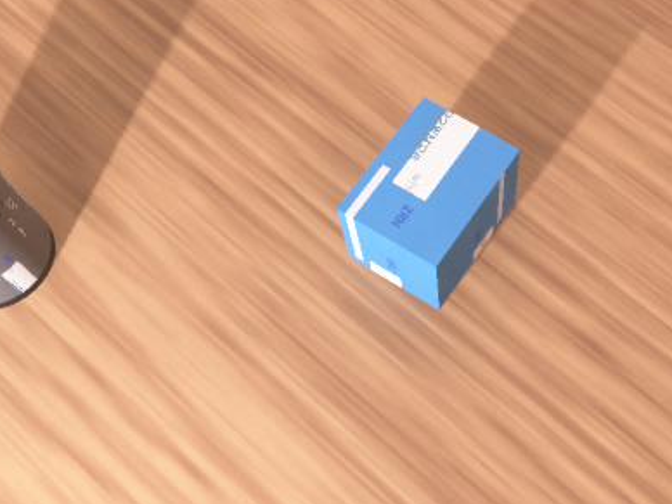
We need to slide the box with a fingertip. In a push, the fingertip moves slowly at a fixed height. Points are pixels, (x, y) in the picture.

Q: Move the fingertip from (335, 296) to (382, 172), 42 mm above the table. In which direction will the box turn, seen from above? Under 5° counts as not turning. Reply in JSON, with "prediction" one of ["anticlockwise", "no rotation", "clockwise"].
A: {"prediction": "clockwise"}
